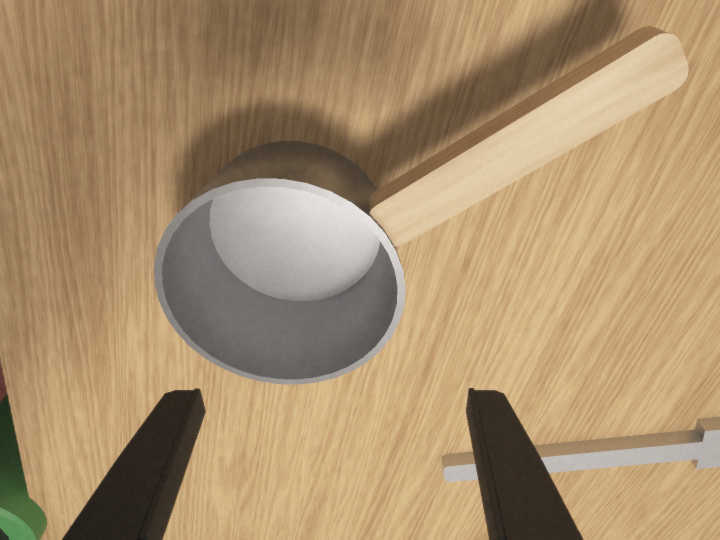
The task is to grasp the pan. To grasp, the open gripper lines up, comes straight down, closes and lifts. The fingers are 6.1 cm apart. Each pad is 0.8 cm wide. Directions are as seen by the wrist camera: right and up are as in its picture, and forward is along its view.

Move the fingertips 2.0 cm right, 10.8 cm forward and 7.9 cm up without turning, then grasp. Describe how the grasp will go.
A finger hits the pan on the way in.

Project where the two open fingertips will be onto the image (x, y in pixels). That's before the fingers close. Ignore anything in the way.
(322, 156) and (464, 154)

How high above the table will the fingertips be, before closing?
3.6 cm

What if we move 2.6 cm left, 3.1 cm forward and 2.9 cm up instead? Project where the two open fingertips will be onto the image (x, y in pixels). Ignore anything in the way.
(143, 273) and (353, 272)

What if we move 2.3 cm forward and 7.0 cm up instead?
(227, 124) and (450, 120)

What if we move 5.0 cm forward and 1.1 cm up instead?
(247, 327) and (436, 327)

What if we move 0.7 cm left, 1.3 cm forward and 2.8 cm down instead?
(191, 497) and (429, 498)
